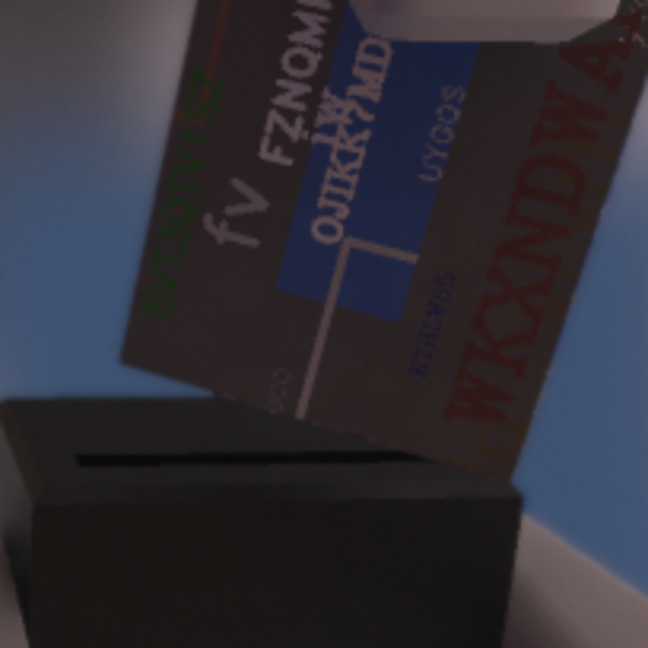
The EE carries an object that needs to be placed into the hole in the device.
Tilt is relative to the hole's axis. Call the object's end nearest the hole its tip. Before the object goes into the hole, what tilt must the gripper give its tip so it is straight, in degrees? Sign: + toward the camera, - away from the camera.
+2°
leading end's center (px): (310,418)
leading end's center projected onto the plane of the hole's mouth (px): (300,516)
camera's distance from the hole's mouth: 11.2 cm
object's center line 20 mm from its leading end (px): (404,75)
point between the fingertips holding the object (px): (419,20)
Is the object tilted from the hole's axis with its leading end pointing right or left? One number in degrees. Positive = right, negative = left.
-9
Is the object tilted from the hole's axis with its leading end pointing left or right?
left
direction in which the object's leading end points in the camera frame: [-0.16, 0.88, 0.44]
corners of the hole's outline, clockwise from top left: (73,455), (427,450), (440,462), (79,467)
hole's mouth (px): (257,458)
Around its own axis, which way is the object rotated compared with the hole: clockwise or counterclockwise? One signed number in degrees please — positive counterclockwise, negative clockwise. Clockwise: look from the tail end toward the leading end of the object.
-30
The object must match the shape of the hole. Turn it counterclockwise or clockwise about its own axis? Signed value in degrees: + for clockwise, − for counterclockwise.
-30
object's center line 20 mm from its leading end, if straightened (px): (346,66)
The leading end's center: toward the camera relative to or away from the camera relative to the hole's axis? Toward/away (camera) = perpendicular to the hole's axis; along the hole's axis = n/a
toward
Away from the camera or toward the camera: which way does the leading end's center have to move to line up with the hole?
away
